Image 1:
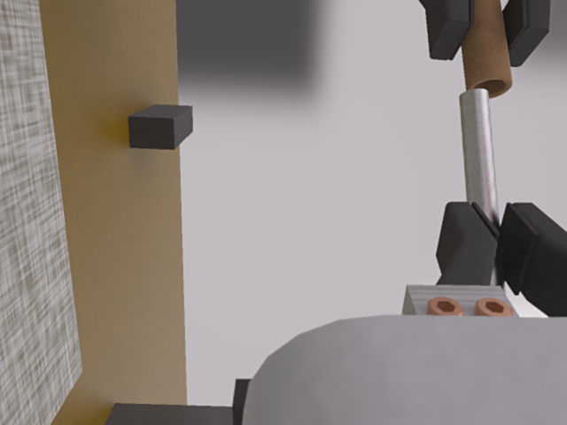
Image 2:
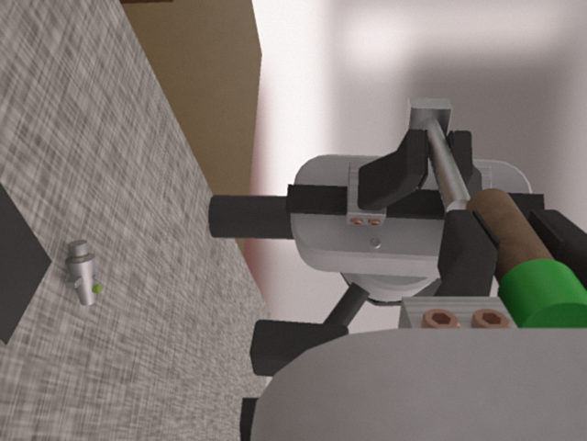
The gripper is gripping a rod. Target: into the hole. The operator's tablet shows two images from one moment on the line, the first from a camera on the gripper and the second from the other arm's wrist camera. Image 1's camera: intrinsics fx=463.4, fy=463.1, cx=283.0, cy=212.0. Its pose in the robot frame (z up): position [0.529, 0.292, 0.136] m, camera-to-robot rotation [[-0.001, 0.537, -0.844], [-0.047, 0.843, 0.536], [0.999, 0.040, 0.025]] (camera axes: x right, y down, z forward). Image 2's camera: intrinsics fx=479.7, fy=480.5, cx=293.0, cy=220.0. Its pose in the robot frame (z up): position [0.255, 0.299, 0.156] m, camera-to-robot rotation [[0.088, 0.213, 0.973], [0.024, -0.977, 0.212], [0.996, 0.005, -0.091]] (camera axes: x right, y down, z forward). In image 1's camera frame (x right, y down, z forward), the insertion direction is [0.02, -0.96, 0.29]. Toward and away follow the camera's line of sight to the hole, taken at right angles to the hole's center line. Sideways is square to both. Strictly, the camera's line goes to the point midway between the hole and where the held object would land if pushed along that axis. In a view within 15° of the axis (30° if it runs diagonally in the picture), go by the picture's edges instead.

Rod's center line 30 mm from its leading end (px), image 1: (481, 195)
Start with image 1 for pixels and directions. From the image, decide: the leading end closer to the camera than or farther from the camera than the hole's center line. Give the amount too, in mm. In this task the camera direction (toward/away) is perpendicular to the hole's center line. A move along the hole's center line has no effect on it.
Closer, 5.8 mm
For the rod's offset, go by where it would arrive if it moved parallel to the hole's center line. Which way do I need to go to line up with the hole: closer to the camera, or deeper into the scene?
Deeper into the scene.
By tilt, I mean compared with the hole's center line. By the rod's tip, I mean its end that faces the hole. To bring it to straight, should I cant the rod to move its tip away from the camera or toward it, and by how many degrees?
Tip away from the camera, 4°
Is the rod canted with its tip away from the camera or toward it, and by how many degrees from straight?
Tip toward the camera, 4°
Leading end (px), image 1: (473, 95)
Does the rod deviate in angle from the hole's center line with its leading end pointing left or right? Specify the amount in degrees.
Right, 2 degrees
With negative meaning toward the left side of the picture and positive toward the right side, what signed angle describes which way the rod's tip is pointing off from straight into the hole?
+2°
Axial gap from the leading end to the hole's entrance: 4.3 mm
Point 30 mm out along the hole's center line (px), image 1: (501, 183)
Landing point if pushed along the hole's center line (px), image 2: (463, 217)
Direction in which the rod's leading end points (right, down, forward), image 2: [-0.10, 0.54, -0.84]
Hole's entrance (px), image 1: (489, 89)
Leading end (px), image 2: (460, 211)
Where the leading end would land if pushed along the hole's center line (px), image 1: (472, 82)
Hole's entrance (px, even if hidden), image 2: (488, 208)
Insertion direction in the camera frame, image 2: [-0.10, 0.47, -0.88]
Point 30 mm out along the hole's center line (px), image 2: (465, 168)
